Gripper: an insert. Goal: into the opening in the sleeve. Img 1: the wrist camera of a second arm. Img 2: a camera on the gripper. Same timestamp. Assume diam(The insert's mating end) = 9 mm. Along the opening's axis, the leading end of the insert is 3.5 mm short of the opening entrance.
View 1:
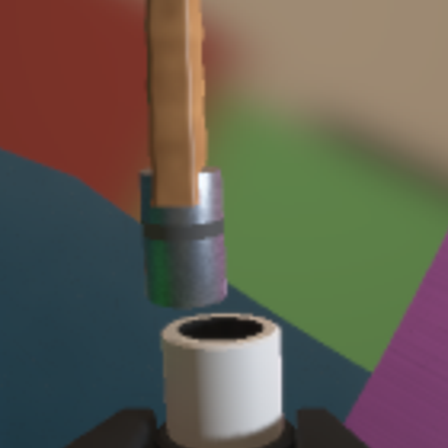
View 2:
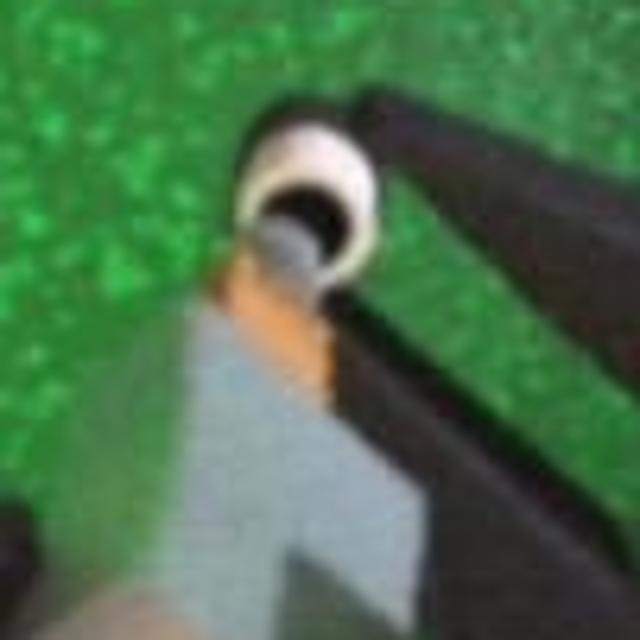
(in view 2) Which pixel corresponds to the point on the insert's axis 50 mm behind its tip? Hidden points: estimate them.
(240, 540)
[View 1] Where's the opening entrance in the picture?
(220, 328)
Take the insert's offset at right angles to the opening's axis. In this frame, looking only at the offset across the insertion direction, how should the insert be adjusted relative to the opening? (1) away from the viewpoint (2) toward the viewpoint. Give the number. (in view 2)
2
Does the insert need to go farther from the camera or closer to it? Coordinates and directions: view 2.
Closer to the camera, by 2.5 mm.
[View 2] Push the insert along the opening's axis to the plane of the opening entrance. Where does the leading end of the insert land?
(271, 247)
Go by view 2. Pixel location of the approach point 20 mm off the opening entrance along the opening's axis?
(296, 303)
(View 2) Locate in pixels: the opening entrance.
(303, 227)
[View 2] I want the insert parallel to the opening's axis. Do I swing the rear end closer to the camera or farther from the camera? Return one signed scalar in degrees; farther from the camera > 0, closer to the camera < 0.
-2
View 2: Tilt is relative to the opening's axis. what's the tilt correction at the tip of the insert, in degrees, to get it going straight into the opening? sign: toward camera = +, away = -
-2°
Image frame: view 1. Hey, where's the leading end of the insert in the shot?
(186, 297)
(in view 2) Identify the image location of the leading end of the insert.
(269, 259)
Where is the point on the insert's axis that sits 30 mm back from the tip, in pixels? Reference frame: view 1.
(175, 28)
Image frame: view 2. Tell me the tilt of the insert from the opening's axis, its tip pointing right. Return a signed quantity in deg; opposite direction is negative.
-1
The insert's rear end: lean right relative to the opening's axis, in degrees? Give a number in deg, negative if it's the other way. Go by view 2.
1
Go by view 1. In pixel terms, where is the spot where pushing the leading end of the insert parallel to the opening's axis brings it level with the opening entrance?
(188, 326)
